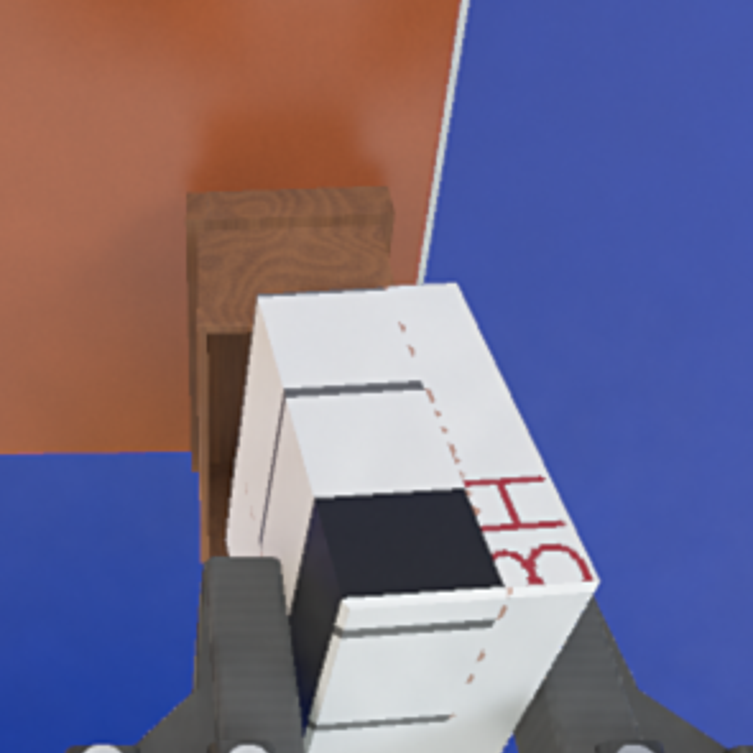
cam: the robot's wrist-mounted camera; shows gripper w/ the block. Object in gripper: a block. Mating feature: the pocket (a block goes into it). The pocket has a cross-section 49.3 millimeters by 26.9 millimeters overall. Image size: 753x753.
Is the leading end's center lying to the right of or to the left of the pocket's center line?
right

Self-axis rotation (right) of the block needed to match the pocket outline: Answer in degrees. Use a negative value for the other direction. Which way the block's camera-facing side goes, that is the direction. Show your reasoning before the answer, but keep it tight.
Across its leading end, its midline runs from [243, 428] to [409, 418]
Matched to the pocket, that would run from [243, 432] to [410, 414]
So it's rolled about 4° right
Final answer: -4

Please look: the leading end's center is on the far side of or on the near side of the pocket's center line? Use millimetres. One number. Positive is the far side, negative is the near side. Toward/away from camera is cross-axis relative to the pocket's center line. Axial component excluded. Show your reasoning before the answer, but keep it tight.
Leading end at [326, 423], pocket at [290, 456]
Gap along the axis ≈ 13.7 mm
Pushed straight in, it lands at [319, 365]
Its miss has a component of 86.5 px to the near side
Scale that way ≈ 4.89 px/mm
Offset = 86.5 / 4.89 = 17.7 mm
Final answer: -17.7

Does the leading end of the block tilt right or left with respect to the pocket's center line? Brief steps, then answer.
Leading end at [326, 423]
30 mm back along its center line: [378, 590]
If it were straight, that would be at [346, 579]
The difference has a component of 31.5 px right
At about 8.26 px/mm, that's 31.5 / 8.26 = 3.8 mm
Its rear end leans asin(3.8 / 30) = 7° that way, so its leading end points left
Final answer: left

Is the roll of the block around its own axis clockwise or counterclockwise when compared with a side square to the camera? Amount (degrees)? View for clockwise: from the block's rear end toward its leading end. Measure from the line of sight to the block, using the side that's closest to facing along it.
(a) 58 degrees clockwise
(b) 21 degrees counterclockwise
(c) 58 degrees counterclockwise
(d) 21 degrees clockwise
d

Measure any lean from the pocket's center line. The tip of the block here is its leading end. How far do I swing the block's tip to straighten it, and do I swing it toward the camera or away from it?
6°, away from the camera

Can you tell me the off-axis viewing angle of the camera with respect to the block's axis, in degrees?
47
